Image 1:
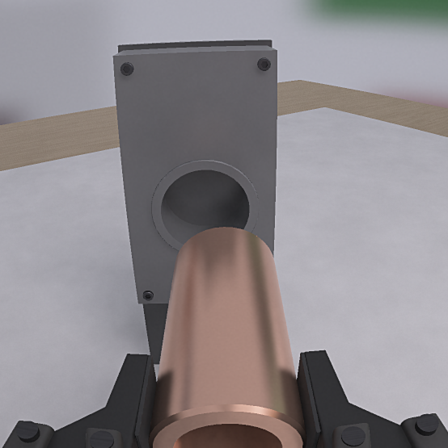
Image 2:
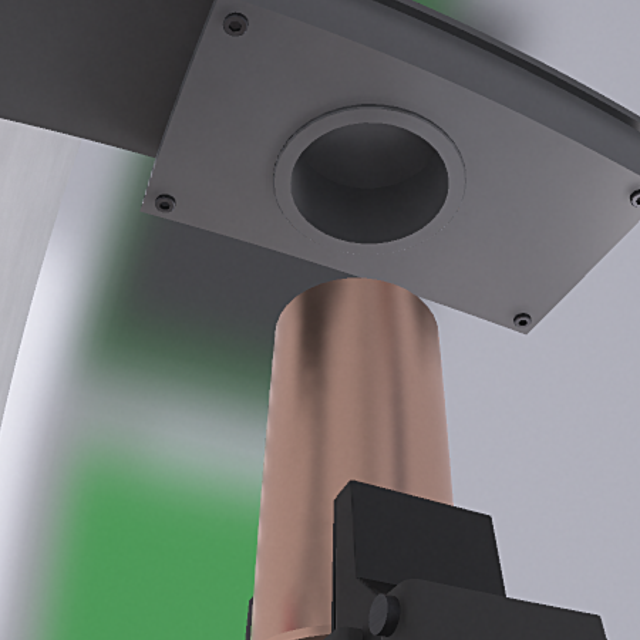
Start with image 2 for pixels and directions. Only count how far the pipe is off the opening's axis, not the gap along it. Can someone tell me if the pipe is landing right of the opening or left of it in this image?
It's landing left of it.
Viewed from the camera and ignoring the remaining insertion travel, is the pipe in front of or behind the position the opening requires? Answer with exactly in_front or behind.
behind
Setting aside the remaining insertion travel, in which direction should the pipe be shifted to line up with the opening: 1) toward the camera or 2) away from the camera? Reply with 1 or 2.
1
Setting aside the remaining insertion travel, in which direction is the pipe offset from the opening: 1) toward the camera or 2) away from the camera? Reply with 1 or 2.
2
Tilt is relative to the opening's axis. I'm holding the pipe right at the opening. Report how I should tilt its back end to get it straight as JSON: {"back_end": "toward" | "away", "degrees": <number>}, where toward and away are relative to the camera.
{"back_end": "away", "degrees": 3.7}
